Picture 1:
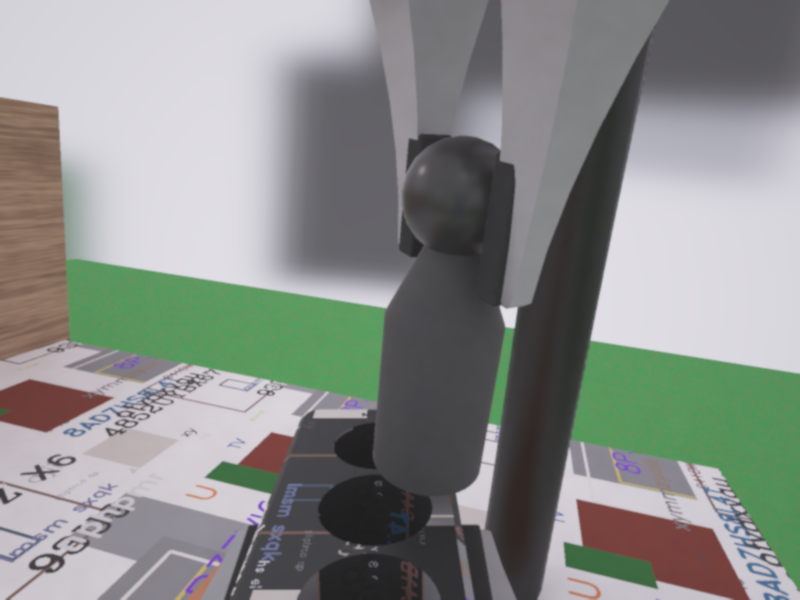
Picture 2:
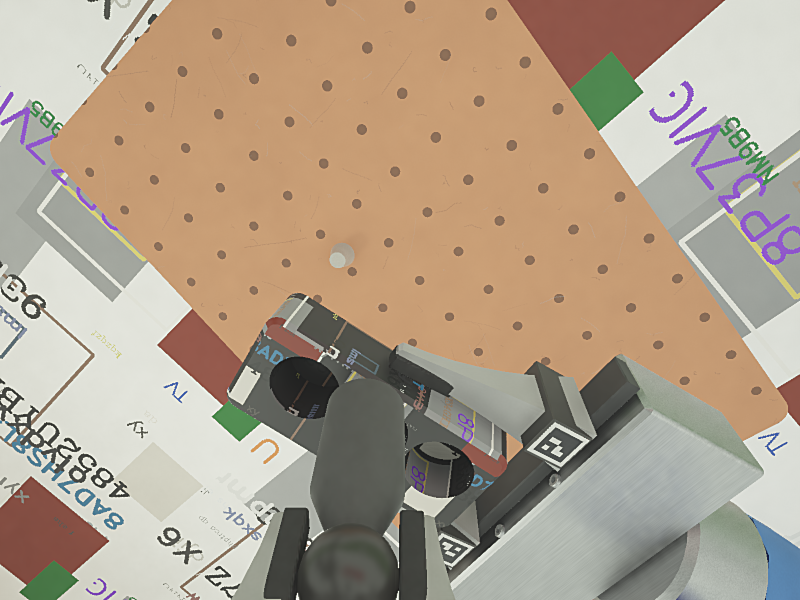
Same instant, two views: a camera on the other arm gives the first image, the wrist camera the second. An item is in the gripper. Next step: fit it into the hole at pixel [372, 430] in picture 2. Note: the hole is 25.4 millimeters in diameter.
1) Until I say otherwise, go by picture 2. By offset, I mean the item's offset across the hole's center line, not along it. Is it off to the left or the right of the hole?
left
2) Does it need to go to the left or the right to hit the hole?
right
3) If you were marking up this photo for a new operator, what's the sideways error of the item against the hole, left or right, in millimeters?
Left, 4 mm
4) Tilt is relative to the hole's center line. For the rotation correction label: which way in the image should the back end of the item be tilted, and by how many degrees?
Left, 9°
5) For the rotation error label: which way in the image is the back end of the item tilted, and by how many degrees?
Right, 9°
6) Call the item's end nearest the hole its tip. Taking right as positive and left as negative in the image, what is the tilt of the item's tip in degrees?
-9°
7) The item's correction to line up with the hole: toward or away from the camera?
Away
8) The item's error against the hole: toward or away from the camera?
Toward
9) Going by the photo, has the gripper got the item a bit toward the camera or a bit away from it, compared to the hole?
A bit toward the camera, 13 mm.
